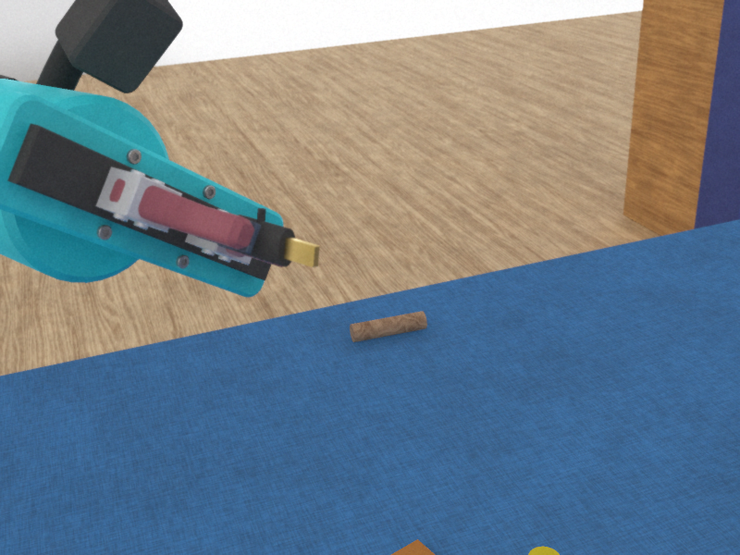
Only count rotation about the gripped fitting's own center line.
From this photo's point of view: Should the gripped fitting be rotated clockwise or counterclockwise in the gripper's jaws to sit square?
Clockwise

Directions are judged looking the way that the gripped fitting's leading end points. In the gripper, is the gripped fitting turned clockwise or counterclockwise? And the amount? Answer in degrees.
Clockwise, 22°

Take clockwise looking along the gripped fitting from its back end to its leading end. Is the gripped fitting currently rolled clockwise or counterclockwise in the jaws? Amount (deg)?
Clockwise, 22°

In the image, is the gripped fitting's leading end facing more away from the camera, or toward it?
Toward
